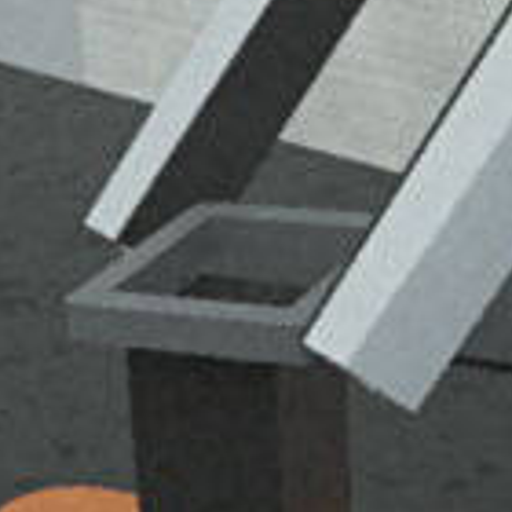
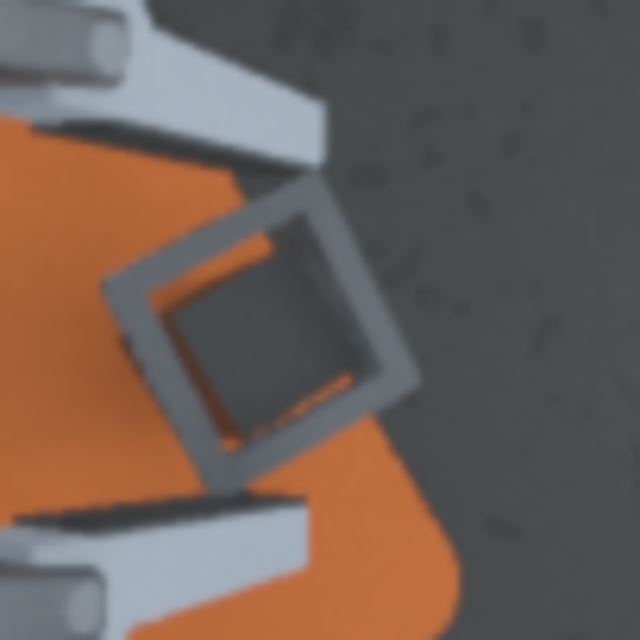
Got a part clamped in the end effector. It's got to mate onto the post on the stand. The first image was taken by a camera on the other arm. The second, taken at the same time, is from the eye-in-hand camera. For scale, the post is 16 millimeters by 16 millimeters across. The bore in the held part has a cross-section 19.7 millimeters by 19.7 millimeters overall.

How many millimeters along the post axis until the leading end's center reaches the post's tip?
1 mm
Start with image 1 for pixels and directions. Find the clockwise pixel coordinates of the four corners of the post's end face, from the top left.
(124, 334), (201, 272), (344, 293), (275, 359)
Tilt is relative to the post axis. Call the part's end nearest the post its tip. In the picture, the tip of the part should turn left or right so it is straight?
left
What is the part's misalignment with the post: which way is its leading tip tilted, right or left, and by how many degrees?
Right, 5 degrees
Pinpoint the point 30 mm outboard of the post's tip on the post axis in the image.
(220, 18)
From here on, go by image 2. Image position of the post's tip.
(268, 341)
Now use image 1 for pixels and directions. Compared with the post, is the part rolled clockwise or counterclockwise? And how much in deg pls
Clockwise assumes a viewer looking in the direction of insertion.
clockwise, 3 degrees
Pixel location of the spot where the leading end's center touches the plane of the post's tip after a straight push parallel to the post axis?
(254, 311)
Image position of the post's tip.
(236, 313)
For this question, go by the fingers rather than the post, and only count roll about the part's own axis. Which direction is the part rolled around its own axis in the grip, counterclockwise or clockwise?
counterclockwise
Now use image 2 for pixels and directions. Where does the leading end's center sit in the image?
(257, 333)
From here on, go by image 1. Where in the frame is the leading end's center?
(253, 298)
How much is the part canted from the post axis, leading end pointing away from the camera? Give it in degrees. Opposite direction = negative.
-1
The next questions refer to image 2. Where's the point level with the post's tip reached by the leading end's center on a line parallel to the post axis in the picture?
(254, 334)
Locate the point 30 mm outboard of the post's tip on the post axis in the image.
(339, 327)
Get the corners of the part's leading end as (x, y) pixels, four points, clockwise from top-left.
(95, 281), (306, 171), (410, 382), (208, 499)
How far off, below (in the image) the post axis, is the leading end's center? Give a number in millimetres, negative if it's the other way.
-1
